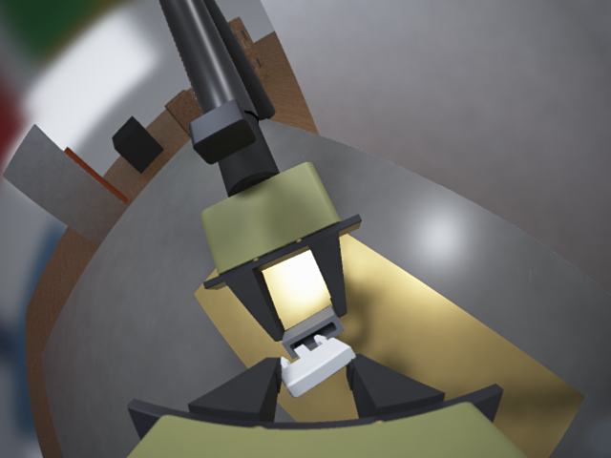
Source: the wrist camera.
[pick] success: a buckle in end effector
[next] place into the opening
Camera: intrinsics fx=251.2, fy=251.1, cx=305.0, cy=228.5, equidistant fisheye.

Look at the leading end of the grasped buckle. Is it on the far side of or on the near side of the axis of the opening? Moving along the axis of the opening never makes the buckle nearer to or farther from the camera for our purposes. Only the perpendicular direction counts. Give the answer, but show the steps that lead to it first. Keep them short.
Leading end at (300, 350), opening at (313, 337)
Gap along the axis ≈ 10.0 mm
Pushed straight in, it lands at (301, 344)
Its miss has a component of 6.3 px to the far side
Scale that way ≈ 1.37 px/mm
Offset = 6.3 / 1.37 = 4.6 mm
So: Far side
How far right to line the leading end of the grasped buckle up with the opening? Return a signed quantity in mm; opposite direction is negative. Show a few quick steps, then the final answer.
Leading end at (300, 350), opening at (313, 337)
Gap along the axis ≈ 10.0 mm
Pushed straight in, it lands at (301, 344)
Its miss has a component of 12.3 px left
Scale that way ≈ 1.54 px/mm
Offset = 12.3 / 1.54 = 8.0 mm
So: 8.0
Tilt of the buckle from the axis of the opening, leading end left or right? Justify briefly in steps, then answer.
Leading end at (300, 350)
30 mm back along its center line: (314, 365)
If it were straight, that would be at (299, 374)
The difference has a component of 15.2 px right
At about 1.98 px/mm, that's 15.2 / 1.98 = 7.7 mm
Its rear end leans asin(7.7 / 30) = 15° that way, so its leading end points left
So: Left
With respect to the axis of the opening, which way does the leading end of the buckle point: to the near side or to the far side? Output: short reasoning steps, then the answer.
Leading end at (300, 350)
30 mm back along its center line: (314, 365)
If it were straight, that would be at (299, 374)
The difference has a component of 7.8 px to the near side
At about 1.63 px/mm, that's 7.8 / 1.63 = 4.8 mm
Its rear end leans asin(4.8 / 30) = 9° that way, so its leading end points to the far side
So: Far side
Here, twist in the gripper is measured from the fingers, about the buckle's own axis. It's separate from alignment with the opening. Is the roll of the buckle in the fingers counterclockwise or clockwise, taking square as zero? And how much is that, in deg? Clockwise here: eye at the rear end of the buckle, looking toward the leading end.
Counterclockwise, 29°
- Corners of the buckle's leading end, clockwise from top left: (278, 359), (317, 334), (322, 341), (283, 366)
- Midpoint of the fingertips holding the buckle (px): (313, 367)
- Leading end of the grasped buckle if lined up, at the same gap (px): (313, 343)
